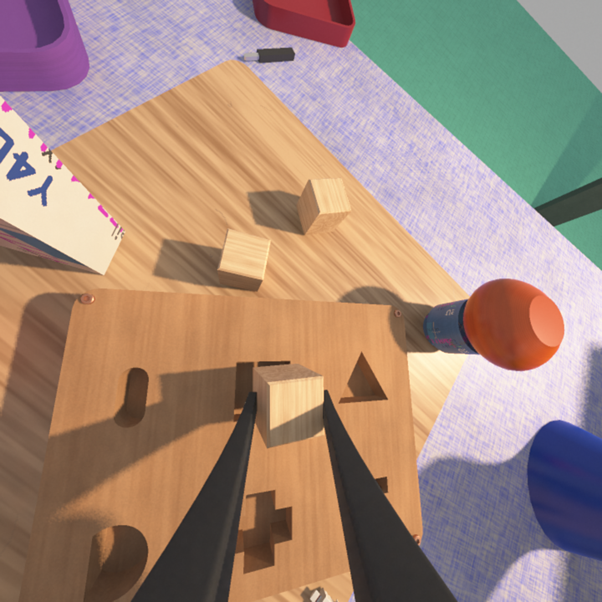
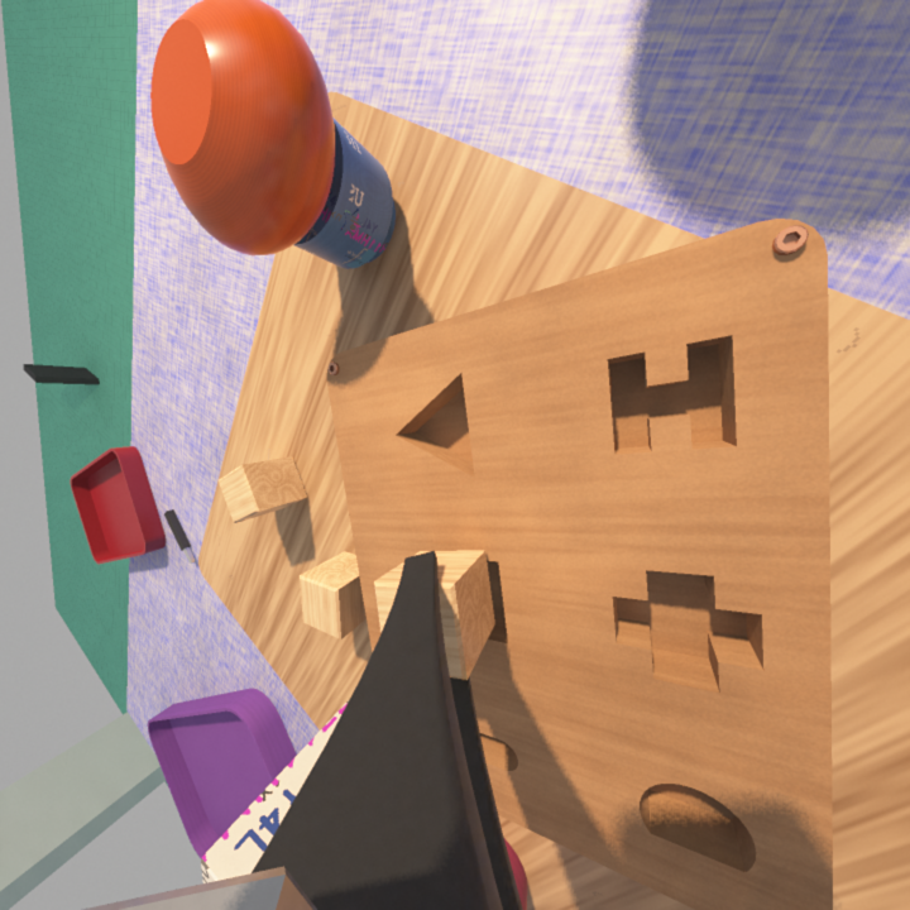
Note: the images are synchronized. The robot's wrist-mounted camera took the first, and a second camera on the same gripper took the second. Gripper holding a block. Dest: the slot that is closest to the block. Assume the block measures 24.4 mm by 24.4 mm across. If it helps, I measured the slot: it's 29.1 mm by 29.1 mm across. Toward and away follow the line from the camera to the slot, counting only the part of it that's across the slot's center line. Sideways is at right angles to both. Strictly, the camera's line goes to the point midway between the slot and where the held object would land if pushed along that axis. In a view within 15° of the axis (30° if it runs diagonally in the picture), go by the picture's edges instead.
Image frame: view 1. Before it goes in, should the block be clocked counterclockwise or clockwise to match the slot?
clockwise

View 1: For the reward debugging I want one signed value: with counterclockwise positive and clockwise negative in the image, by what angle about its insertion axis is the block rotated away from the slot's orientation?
2.7°

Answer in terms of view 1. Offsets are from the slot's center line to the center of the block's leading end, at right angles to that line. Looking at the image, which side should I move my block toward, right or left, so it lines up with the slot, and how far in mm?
Left, 6 mm

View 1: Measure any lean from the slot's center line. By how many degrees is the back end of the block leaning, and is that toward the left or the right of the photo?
5.5°, toward the right.

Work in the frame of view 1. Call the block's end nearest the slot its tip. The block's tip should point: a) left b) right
b

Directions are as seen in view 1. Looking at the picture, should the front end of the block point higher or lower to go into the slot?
lower
